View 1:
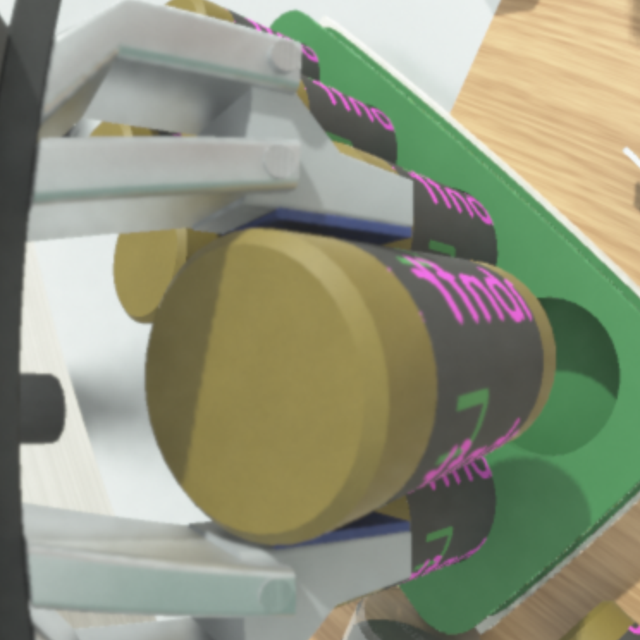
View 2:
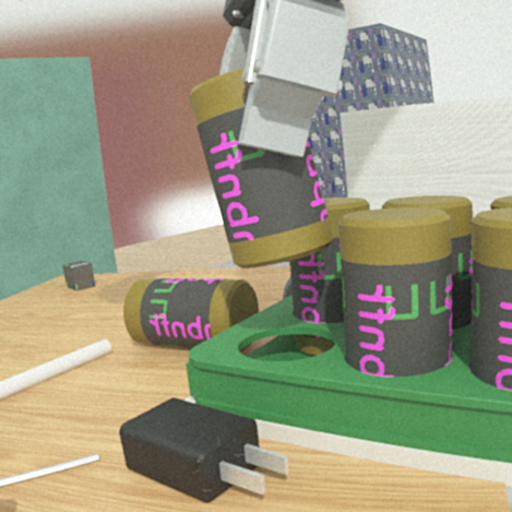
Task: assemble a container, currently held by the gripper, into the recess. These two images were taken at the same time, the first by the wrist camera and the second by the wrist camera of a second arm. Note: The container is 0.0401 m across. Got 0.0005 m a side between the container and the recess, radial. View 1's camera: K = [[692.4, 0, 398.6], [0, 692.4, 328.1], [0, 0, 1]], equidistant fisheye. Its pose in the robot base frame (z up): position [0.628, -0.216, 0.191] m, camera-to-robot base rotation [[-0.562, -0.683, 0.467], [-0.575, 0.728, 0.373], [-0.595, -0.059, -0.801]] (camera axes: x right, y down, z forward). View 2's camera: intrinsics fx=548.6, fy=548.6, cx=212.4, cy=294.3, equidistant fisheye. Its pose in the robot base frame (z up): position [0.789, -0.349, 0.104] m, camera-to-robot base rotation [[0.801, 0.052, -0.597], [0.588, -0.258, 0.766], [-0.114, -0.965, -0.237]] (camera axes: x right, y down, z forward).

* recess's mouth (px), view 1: (544, 376)
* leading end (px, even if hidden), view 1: (466, 356)
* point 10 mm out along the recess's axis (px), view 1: (527, 376)
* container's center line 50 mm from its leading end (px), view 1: (333, 377)
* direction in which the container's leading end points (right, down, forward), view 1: [0.48, -0.02, 0.88]
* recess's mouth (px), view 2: (287, 343)
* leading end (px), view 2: (284, 255)
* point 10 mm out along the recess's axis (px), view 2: (285, 320)
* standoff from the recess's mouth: 0.0375 m
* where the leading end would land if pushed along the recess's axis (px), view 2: (291, 345)
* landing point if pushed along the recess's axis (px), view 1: (541, 360)
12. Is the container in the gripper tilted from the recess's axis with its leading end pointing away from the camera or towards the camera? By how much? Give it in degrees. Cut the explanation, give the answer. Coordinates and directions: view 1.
away, 8 degrees
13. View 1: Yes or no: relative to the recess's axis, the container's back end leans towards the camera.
yes
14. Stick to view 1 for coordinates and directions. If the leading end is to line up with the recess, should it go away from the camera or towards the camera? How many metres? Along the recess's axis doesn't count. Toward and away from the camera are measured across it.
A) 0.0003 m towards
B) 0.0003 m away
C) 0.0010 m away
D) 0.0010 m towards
D
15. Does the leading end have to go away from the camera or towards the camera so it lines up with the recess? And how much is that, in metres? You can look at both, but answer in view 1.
towards, 0.0010 m
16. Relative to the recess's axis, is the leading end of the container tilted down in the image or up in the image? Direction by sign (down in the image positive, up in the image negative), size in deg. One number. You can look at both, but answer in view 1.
-5
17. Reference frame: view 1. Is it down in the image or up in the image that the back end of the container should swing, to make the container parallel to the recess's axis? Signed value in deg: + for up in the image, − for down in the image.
5
